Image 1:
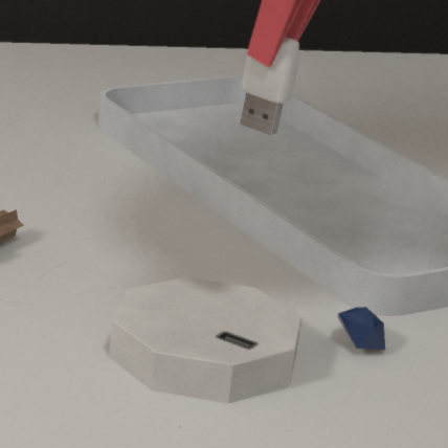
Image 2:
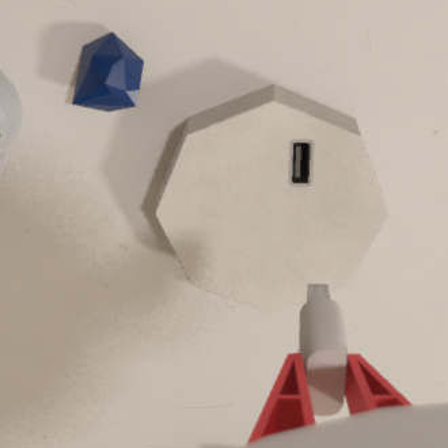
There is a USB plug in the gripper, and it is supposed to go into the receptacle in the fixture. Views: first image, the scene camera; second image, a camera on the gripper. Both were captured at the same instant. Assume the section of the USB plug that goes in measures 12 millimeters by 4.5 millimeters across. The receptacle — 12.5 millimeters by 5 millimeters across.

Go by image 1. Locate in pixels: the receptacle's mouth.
x=236, y=340

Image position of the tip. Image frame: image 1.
x=258, y=128

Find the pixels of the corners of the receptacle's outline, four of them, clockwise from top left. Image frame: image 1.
x=217, y=337, x=225, y=332, x=255, y=343, x=248, y=348

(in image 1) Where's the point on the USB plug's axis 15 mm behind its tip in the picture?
x=267, y=86

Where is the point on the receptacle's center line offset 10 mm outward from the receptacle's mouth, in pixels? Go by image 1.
x=239, y=314

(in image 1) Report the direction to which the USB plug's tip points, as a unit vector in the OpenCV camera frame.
[-0.13, 0.88, 0.45]

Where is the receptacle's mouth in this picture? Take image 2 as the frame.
x=301, y=163

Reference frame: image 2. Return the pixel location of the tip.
x=316, y=308

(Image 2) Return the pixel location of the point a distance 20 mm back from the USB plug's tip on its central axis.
x=322, y=353

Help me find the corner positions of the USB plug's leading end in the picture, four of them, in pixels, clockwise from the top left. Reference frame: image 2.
x=307, y=283, x=328, y=283, x=325, y=332, x=305, y=332

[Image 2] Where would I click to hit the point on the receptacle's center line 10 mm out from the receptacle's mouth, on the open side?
x=302, y=176

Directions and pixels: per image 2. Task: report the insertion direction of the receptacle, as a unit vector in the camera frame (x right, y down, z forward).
[-0.01, -0.53, 0.85]

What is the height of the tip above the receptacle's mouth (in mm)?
77.9 mm

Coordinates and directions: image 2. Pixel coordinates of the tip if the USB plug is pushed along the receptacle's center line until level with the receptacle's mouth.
x=301, y=168

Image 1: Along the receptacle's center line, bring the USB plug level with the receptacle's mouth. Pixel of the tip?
x=232, y=339

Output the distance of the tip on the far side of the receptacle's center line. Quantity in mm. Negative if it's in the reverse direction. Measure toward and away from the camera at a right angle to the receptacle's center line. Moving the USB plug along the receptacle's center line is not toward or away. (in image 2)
+1.6

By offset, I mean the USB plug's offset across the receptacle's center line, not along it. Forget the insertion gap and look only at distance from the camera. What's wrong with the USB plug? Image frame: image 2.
Too far from the camera.

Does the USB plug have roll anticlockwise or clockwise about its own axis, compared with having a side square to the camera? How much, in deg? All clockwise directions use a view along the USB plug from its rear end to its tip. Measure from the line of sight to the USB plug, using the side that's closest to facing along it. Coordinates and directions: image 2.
Clockwise, 8°

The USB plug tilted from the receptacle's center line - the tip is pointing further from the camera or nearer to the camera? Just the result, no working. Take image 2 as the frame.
Further

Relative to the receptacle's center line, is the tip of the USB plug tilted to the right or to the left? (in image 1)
Left

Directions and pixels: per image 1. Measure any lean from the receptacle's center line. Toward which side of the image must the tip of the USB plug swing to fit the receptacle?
Right
